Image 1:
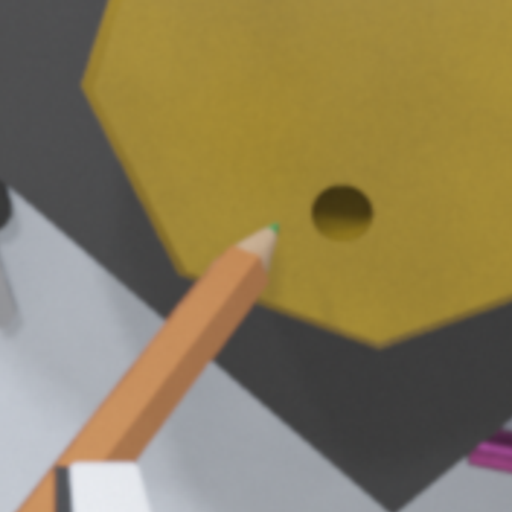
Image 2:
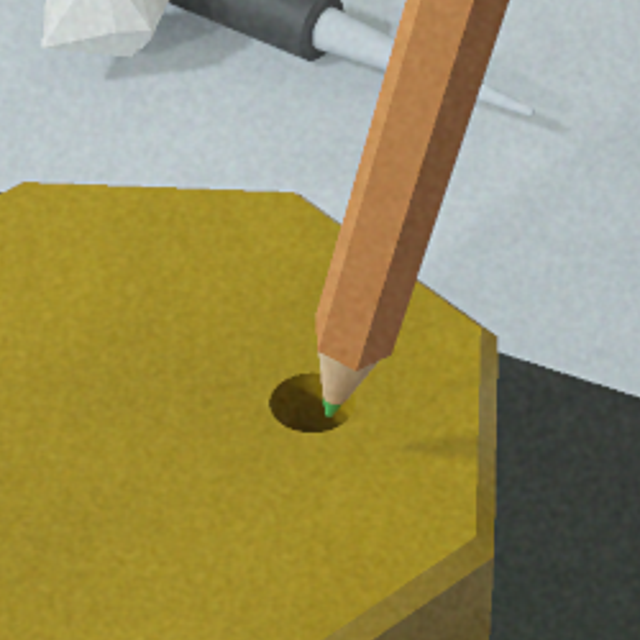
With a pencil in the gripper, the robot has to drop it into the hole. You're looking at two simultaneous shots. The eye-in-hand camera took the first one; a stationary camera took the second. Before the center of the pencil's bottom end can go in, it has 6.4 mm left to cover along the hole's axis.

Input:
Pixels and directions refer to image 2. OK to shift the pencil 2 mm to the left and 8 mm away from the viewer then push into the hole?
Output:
No. Swing the pencil's tail end 10 degrees to the left and 13 degrees away from the viewer, pivoting on its leading end. Then make that move, and slide it straight in.

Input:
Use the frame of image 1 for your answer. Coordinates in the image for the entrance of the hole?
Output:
(342, 213)

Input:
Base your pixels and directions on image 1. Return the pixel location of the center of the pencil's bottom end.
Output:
(276, 225)

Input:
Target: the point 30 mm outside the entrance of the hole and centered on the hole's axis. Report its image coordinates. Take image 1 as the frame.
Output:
(326, 308)

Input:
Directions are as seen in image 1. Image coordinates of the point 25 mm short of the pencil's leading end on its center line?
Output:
(205, 317)

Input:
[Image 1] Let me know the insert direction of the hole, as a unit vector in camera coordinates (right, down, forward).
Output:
[0.18, -0.50, 0.85]

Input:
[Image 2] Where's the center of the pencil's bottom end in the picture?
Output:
(329, 413)

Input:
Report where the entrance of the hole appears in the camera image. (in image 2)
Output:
(312, 402)

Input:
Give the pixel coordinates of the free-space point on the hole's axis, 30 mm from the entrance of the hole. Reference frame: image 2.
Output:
(310, 162)

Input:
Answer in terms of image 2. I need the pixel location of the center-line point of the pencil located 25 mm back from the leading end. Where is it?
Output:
(377, 257)

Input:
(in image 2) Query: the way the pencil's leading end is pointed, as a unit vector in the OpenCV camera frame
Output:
[-0.18, 0.58, 0.79]

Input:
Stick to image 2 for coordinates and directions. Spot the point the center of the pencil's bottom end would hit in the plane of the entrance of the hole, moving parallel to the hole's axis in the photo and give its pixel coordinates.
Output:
(329, 461)

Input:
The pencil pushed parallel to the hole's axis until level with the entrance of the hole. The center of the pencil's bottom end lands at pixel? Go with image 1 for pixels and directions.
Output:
(281, 206)

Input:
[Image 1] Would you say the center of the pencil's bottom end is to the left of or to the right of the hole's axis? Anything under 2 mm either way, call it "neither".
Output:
Left
